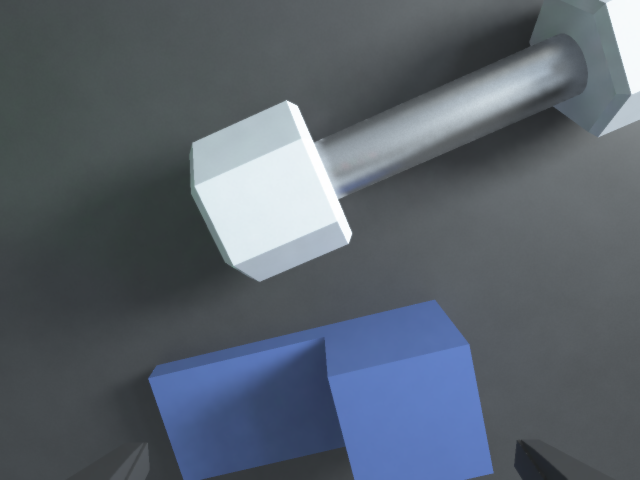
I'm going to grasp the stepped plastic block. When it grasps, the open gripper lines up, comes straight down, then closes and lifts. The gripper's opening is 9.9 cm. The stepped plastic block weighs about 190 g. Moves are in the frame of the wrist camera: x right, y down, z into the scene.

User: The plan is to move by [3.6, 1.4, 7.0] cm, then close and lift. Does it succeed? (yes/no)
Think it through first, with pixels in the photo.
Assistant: Open fingertips: [295, 413] and [532, 411]
Their height above the table: 3.7 cm
Way in: clear.
The fingers overlap it by 1.4 cm from their tips.
Width at the pads: 5.7 cm
Once gripped, the pads press on it about 15° from head-on.
Weight: about 190 g
Center of mass: [357, 396], 2.0 cm horizontally from the middle of where it's gripped
The pads can hold that.
Answer: yes
